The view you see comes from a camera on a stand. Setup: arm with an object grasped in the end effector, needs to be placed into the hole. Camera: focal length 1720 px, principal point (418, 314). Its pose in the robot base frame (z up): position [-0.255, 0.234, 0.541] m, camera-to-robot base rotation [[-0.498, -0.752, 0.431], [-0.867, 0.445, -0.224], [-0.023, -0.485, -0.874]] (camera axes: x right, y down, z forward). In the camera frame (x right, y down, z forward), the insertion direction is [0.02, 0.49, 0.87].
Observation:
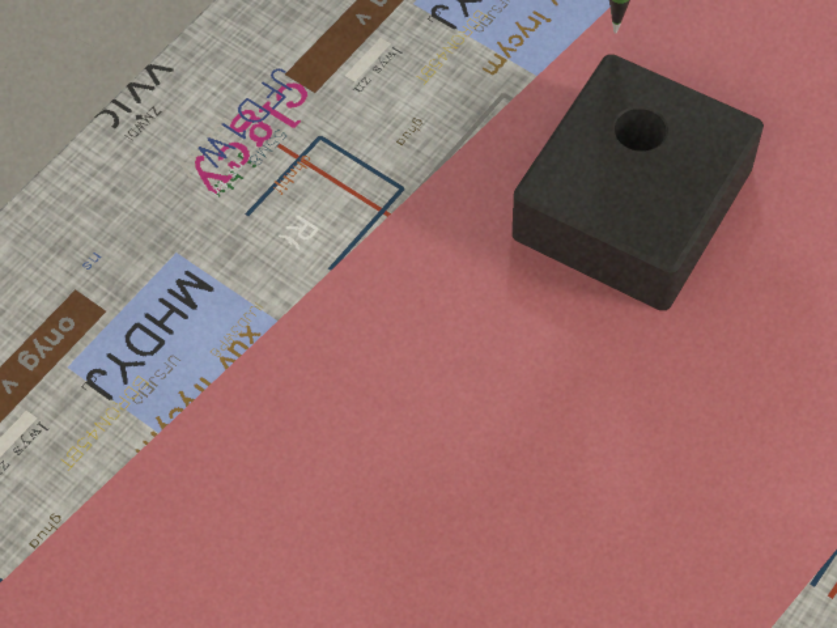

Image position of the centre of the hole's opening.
(640, 128)

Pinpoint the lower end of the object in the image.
(615, 32)

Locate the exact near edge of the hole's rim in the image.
(637, 149)

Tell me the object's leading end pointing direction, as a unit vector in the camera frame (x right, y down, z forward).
[0.02, 0.49, 0.87]

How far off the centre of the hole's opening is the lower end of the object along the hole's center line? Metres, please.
0.0074 m

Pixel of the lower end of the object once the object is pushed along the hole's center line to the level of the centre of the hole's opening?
(613, 44)

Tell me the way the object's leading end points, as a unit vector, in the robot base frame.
[0.00, 0.00, -1.00]

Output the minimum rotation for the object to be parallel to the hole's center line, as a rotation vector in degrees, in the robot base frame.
[0, 0, 0]

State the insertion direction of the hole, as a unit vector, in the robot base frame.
[0.00, 0.00, -1.00]

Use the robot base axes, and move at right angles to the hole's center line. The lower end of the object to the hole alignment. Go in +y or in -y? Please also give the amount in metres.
0.0125 m +y

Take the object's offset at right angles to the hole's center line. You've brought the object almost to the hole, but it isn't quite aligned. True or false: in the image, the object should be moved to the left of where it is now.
False

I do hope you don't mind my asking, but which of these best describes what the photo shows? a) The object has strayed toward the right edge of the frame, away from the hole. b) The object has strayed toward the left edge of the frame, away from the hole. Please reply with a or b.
b

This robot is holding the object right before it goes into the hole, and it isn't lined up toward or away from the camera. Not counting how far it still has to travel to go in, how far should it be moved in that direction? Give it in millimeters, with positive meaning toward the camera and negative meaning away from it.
+36.2 mm

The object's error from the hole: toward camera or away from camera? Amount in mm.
Away from camera, 36.2 mm.
